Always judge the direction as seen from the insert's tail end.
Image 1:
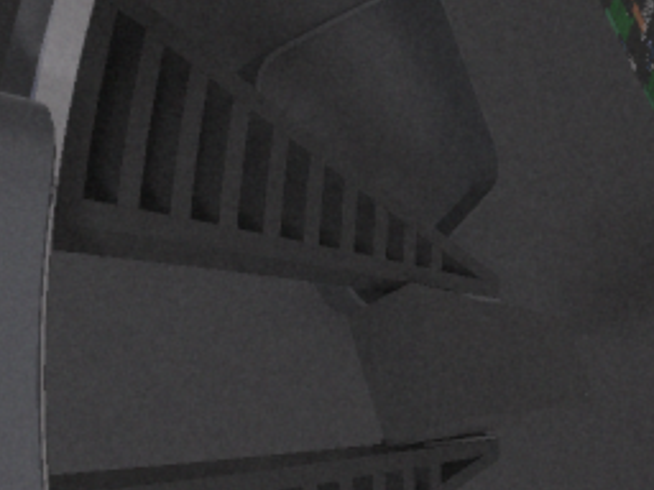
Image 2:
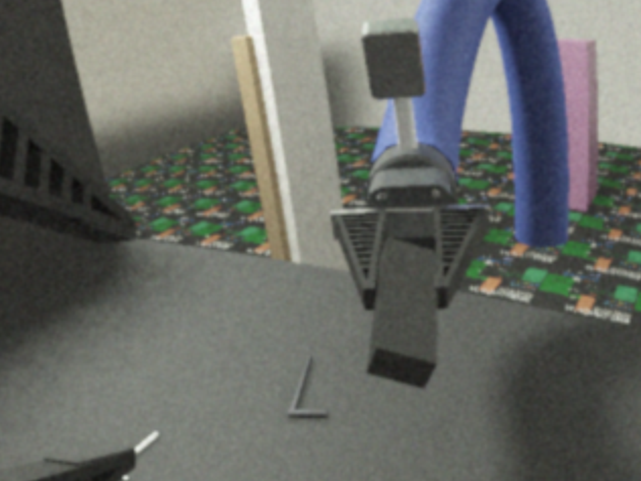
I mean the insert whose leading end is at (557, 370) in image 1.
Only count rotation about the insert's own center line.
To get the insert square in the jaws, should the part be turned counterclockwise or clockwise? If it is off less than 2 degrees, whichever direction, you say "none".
clockwise
